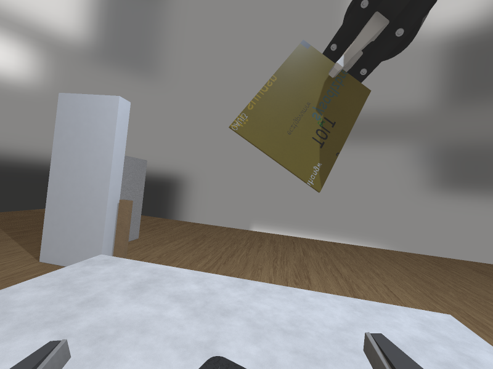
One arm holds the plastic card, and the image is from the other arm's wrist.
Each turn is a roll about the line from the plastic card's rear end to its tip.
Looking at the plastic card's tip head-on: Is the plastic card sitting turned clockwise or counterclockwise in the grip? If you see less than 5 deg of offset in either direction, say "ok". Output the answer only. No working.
ok
